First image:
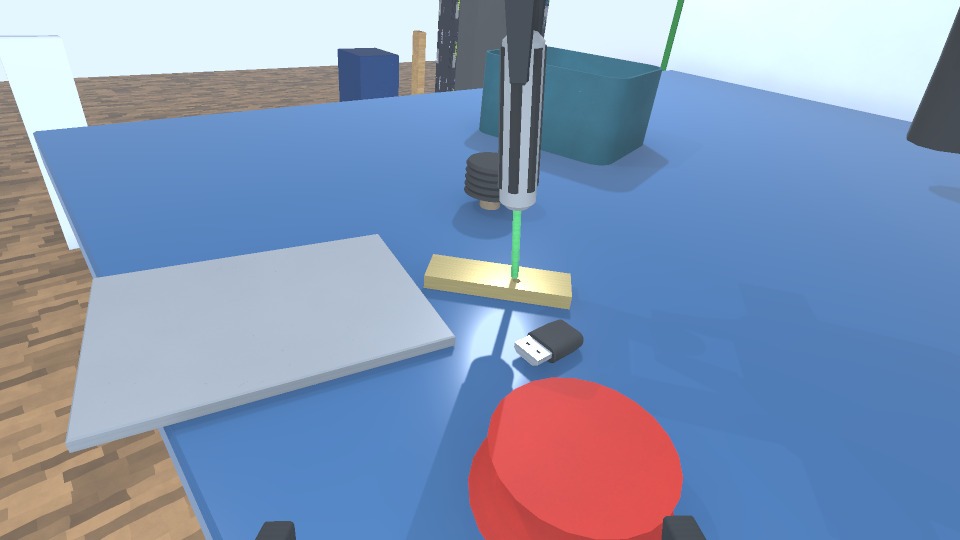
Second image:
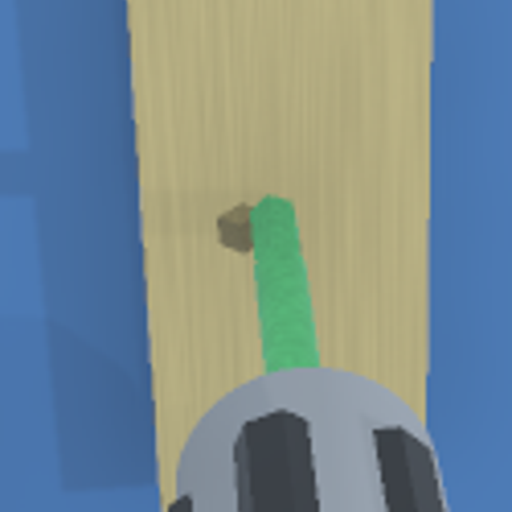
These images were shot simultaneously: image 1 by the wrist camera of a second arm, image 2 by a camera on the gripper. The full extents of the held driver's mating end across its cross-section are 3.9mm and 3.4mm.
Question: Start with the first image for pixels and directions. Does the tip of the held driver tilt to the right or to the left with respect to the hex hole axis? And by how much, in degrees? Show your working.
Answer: Tip at x=514, y=276
50 mm back along its center line: x=518, y=186
If it were straight, that would be at x=528, y=185
The difference has a component of 10.2 px to the left
At about 2.18 px/mm, that's 10.2 / 2.18 = 4.7 mm
Its rear end leans asin(4.7 / 50) = 5° that way, so its tip points to the right
=> right, 5°
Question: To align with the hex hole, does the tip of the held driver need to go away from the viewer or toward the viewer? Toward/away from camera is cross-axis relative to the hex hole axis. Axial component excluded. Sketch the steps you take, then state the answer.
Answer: The first image: tip at x=514, y=276, hex hole at x=516, y=280
The second image: tip at x=273, y=216, hex hole at x=243, y=228
Let g be the gap along the axis, d the offset away from the first image's camera, and s the offset to the right in the first image
s ≈ -1.2 mm
In the first image it looks 1.7 mm out along the axis: 0.85 g + 0.53 d = 1.7
In the second image it looks 2.5 mm across the axis (right is positive): 0.99 d - 0.13 s = 2.5
Solving: g = 0.5 mm, d = 2.4 mm
=> toward
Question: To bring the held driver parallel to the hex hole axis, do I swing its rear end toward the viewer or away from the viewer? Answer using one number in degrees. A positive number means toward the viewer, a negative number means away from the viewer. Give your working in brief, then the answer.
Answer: Tip at x=514, y=276
50 mm back along its center line: x=518, y=186
If it were straight, that would be at x=528, y=185
The difference has a component of 1.5 px toward the viewer
At about 0.8 px/mm, that's 1.5 / 0.8 = 1.9 mm
Its rear end leans asin(1.9 / 50) = 2° that way, so its tip points away from the viewer
=> -2
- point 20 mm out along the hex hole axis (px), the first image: x=521, y=246
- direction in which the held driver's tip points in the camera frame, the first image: [0.01, 0.85, 0.52]
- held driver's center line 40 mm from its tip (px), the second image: x=304, y=465
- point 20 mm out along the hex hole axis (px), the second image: x=265, y=365
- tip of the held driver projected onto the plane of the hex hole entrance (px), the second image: x=272, y=212
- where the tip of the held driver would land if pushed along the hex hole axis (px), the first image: x=514, y=277
